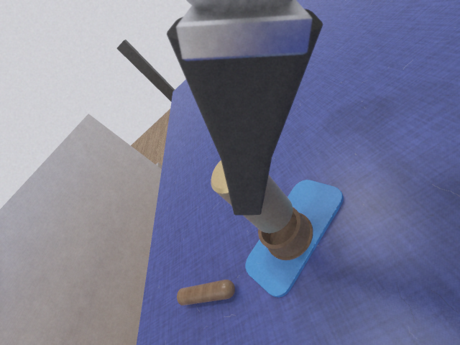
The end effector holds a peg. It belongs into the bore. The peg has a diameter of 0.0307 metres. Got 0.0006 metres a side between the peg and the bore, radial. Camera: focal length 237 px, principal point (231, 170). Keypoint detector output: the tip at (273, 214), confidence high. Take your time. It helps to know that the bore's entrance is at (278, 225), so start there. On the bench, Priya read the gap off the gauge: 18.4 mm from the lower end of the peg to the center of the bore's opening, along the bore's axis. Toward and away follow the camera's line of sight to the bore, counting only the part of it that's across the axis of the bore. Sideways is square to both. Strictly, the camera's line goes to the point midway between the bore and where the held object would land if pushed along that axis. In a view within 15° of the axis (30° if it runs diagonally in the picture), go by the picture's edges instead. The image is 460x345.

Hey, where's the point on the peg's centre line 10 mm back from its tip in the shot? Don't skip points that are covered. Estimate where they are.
(267, 207)
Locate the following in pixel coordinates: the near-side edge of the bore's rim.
(290, 237)
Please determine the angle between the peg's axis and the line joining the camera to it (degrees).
39
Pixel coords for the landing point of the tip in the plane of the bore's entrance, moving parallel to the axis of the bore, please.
(286, 226)
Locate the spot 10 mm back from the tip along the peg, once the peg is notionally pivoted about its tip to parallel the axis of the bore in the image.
(266, 207)
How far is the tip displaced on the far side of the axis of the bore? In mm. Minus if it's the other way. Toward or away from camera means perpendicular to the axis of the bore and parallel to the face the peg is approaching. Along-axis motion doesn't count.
-6
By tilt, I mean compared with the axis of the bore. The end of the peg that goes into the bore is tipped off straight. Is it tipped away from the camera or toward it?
away
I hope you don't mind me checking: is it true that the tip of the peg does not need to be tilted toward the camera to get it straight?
No
